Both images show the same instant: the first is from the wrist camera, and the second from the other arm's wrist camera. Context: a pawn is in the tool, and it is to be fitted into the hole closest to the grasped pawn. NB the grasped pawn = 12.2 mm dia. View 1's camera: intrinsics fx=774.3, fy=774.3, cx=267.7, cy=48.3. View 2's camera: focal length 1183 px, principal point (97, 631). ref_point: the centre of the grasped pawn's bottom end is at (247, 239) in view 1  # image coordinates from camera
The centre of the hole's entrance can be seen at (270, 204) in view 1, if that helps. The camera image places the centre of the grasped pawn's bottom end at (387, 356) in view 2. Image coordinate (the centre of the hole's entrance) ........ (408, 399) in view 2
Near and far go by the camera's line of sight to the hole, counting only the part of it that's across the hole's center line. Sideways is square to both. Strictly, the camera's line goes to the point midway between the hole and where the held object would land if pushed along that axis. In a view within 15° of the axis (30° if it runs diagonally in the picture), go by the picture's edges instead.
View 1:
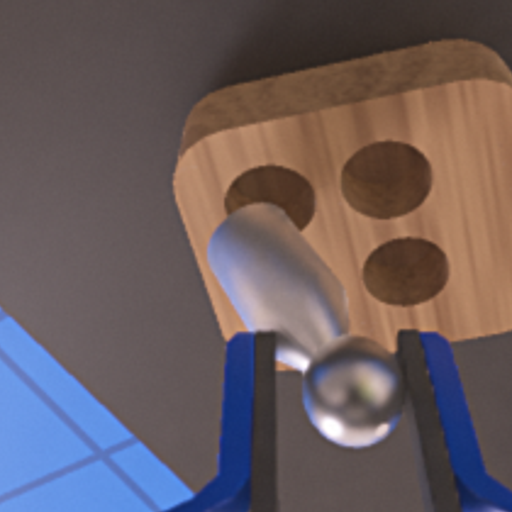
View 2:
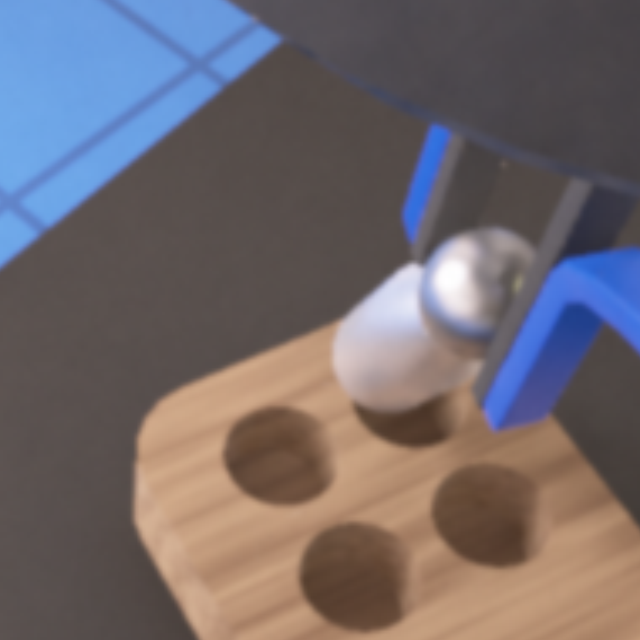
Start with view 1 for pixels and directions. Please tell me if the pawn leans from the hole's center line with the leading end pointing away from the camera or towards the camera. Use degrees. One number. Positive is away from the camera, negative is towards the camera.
-2

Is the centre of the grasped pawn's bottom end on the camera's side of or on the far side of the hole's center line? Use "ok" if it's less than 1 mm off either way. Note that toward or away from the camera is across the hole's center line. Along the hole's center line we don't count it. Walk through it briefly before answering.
View 1: leading end at (247, 239), hole at (270, 204)
View 2: leading end at (387, 356), hole at (408, 399)
Let g be the gap along the axis, d the offset away from view 1's camera, and s the offset to the right in view 1
s ≈ -3.0 mm
In view 1 it looks 4.7 mm out along the axis: 0.58 g + 0.81 d + 0.02 s = 4.7
In view 2 it looks 3.5 mm out along the axis: 0.61 g - 0.46 d - 0.65 s = 3.5
Solving: g = 4.5 mm, d = 2.6 mm
=> far side

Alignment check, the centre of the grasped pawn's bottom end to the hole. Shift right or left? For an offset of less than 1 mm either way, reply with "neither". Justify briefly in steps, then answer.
Leading end at (247, 239), hole at (270, 204)
Gap along the axis ≈ 4.5 mm
Pushed straight in, it lands at (248, 219)
Its miss has a component of 21.7 px left
Scale that way ≈ 7.18 px/mm
Offset = 21.7 / 7.18 = 3.0 mm
=> right

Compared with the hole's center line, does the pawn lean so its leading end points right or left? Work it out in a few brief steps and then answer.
Leading end at (247, 239)
30 mm back along its center line: (369, 412)
If it were straight, that would be at (239, 432)
The difference has a component of 131.6 px right
At about 9.85 px/mm, that's 131.6 / 9.85 = 13.4 mm
Its rear end leans asin(13.4 / 30) = 27° that way, so its leading end points left
=> left
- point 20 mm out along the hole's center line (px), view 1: (270, 307)
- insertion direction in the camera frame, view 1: [0.00, -0.41, 0.91]
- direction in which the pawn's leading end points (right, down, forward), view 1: [-0.44, -0.40, 0.80]
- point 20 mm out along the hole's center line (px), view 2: (457, 276)
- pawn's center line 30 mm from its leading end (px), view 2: (496, 286)
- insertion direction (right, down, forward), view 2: [0.01, 0.41, 0.91]
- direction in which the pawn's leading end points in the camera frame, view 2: [-0.06, -0.04, 1.00]
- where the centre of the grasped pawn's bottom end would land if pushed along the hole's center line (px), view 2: (378, 381)

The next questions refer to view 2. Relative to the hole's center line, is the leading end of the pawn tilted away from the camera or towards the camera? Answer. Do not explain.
away

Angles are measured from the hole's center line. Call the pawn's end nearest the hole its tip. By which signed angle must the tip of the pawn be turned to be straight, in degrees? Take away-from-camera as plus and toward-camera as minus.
-23°
